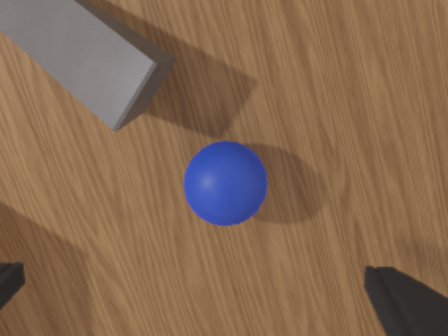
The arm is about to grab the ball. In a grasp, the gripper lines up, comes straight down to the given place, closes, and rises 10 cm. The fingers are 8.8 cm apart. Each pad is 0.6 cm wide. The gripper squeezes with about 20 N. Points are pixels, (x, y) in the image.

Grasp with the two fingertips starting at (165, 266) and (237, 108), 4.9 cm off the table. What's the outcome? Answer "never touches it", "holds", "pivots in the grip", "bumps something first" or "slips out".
never touches it
